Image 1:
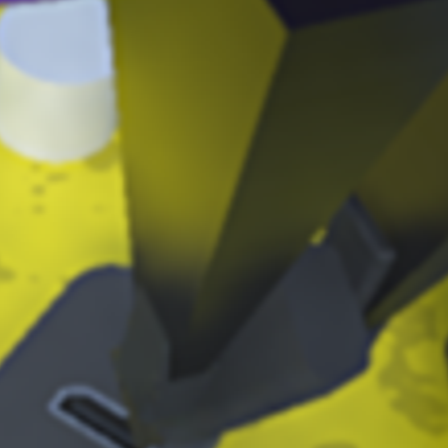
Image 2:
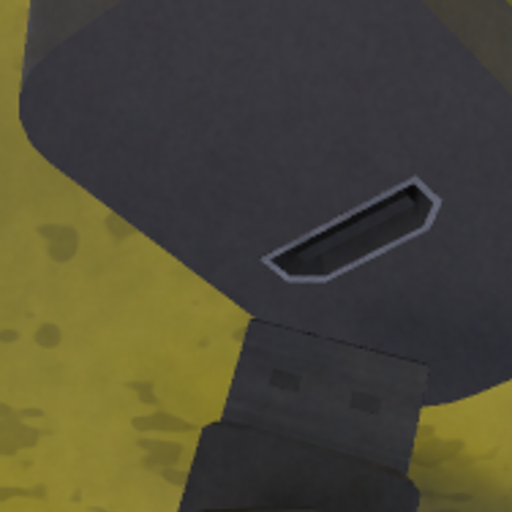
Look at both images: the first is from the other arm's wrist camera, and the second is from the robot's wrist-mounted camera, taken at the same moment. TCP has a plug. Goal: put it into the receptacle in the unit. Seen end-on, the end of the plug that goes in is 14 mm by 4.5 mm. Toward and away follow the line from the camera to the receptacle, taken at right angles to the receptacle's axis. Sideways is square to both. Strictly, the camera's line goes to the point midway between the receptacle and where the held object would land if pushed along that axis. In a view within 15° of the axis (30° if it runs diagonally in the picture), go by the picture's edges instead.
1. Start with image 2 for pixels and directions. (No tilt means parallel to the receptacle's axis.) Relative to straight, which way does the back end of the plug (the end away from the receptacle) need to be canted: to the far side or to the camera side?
Camera side

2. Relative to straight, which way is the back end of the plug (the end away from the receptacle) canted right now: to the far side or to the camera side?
Far side

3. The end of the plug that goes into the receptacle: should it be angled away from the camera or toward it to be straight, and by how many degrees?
Away from the camera, 14°

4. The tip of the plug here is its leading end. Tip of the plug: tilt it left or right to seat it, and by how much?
Left by 21°

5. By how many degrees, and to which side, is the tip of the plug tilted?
21° to the right

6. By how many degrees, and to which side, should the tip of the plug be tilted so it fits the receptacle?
21° to the left

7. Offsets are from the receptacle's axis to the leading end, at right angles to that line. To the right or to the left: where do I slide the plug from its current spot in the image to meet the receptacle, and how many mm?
To the right, 2.8 mm

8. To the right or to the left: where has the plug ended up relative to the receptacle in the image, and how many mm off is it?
To the left, 2.8 mm

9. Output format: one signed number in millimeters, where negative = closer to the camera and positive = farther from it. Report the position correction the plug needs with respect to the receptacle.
-1.5

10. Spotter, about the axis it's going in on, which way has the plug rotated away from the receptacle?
Clockwise

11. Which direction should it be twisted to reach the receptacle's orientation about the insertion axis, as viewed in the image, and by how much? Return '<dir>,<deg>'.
counterclockwise,36

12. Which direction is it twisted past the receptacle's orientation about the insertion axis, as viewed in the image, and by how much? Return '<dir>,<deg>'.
clockwise,36
